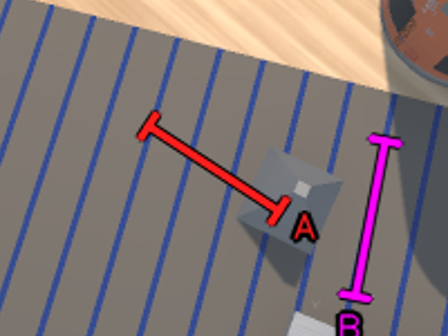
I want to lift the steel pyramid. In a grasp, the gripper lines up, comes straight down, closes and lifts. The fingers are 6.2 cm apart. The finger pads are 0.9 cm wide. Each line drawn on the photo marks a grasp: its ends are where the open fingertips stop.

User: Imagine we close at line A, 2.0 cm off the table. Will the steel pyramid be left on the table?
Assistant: Yes.
